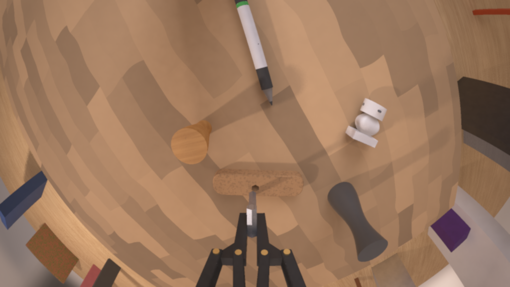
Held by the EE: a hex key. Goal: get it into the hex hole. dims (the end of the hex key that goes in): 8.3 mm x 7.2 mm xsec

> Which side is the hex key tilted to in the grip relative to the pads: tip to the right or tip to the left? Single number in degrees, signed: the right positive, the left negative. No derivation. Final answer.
0

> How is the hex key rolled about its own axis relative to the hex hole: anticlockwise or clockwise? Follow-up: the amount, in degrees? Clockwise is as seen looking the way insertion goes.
Unclear from this view: somewhere between 12° clockwise and 25° anticlockwise. A closer look or another angle would help.

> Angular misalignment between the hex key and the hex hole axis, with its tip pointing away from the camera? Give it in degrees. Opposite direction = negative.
9

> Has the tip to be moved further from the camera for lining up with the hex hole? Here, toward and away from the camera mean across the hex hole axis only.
no

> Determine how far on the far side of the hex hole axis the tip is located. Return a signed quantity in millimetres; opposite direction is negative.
7

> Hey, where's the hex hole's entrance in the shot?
[255, 188]

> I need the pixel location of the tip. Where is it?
[252, 194]

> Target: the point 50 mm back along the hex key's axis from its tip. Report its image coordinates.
[252, 221]

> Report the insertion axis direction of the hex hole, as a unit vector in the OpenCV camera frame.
[0.00, -0.39, 0.92]

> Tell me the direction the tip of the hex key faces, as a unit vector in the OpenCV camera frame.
[-0.01, -0.24, 0.97]

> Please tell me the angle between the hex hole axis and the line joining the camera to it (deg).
35°

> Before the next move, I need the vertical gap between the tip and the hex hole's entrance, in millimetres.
2 mm

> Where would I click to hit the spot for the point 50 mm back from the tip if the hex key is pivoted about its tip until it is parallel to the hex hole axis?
[252, 227]

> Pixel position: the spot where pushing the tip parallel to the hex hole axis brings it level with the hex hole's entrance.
[252, 193]
